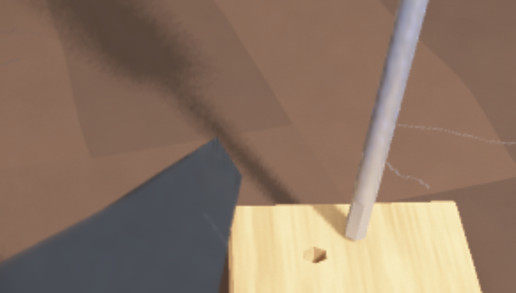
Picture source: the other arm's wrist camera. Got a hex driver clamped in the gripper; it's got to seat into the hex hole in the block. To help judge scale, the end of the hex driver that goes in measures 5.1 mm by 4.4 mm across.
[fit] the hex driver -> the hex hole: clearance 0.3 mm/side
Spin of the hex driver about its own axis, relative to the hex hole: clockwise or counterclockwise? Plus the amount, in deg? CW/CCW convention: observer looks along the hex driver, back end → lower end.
Hard to tell from this view: somewhere between 8° clockwise and 20° counterclockwise. A closer look or another angle would help.

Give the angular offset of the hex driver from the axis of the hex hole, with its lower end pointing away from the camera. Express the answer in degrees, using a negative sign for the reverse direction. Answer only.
-1

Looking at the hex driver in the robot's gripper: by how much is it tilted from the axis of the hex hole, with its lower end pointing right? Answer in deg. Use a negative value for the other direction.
-9

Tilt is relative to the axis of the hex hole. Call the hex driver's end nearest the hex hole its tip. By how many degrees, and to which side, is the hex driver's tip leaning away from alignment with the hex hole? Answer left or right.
9 degrees, left

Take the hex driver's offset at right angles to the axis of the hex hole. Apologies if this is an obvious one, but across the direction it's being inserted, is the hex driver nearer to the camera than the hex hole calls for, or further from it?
further

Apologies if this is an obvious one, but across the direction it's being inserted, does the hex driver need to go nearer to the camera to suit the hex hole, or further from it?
nearer

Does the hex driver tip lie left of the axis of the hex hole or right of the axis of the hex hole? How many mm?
8 mm right

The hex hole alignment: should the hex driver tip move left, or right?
left
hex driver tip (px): (354, 234)
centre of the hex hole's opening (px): (314, 255)
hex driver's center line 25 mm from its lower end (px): (379, 135)
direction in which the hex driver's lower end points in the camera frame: [-0.19, 0.68, 0.71]
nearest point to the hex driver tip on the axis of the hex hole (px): (314, 253)
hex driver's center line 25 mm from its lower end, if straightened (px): (360, 134)
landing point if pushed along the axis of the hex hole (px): (354, 236)
